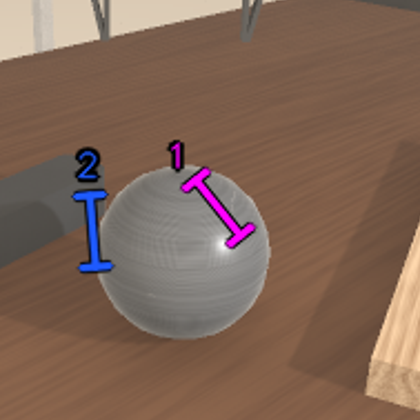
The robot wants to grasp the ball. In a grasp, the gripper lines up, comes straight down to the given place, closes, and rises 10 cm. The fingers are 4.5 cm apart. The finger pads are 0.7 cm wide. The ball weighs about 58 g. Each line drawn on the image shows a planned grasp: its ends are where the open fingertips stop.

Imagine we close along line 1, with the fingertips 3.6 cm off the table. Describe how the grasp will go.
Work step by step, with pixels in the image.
Open fingertips: [195, 180] and [240, 235]
Way in: a finger hits the ball at [234, 194].
Answer: A finger hits the ball on the way in.
